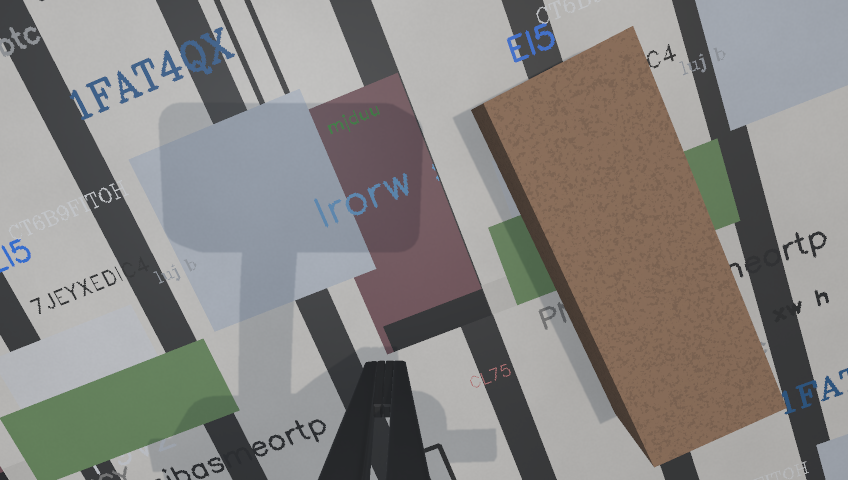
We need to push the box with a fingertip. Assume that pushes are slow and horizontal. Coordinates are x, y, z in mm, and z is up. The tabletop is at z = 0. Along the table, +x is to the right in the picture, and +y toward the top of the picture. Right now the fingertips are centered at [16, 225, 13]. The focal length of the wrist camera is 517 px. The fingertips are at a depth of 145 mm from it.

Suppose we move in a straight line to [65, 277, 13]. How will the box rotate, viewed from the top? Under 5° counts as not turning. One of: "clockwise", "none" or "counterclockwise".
clockwise

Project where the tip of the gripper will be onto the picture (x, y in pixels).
[570, 175]
